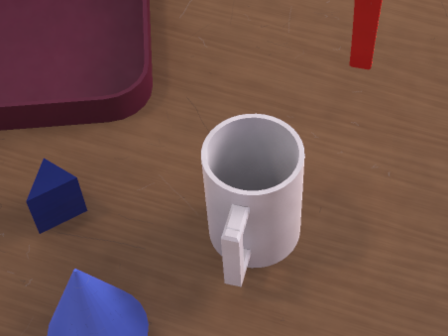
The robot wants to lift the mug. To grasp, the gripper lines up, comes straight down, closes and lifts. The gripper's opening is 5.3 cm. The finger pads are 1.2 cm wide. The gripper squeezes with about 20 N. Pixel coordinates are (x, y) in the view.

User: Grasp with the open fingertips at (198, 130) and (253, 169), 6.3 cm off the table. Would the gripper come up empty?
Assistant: No
